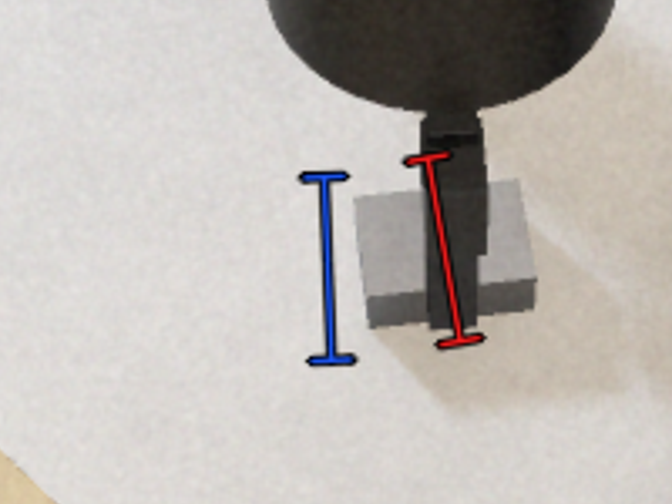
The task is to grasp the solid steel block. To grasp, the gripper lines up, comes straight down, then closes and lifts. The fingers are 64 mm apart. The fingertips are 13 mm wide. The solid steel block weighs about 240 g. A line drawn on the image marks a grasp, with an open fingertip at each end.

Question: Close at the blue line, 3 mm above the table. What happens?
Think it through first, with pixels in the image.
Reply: Open fingertips: [324, 177] and [331, 360]
Way in: clear.
Between the pads: nothing. They close 2 mm to the side of it.
Answer: The fingers miss it, and close on air.
